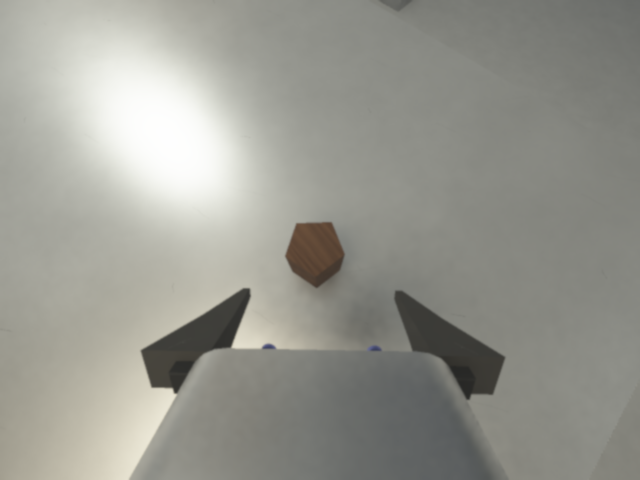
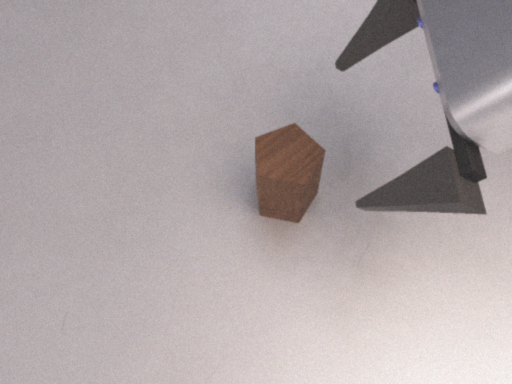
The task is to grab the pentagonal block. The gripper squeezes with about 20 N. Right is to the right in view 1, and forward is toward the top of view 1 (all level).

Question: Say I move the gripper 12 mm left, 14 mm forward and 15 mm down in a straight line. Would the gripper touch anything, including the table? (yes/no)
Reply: no
